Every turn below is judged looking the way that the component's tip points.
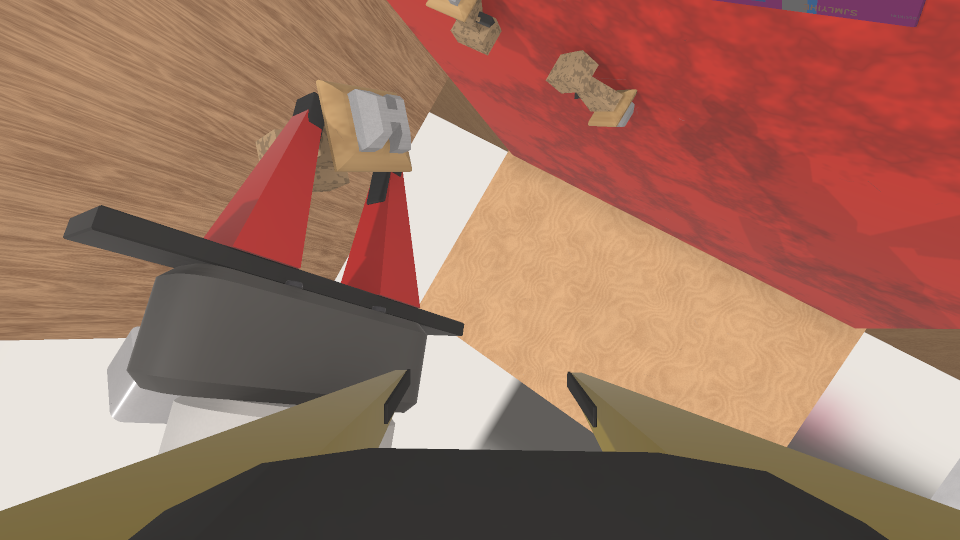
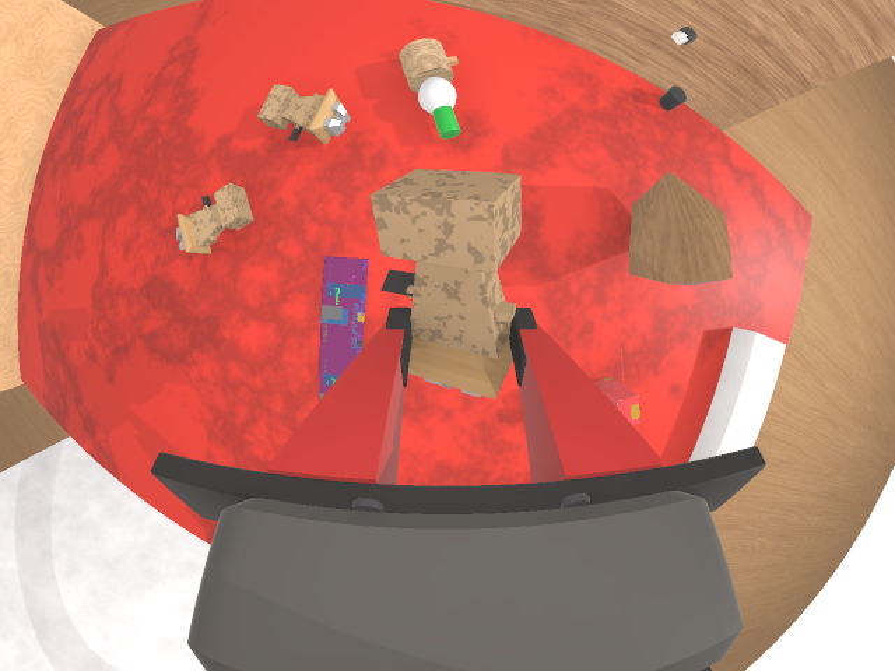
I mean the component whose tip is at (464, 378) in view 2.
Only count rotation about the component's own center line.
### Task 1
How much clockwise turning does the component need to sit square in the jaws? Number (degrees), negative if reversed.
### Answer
-25
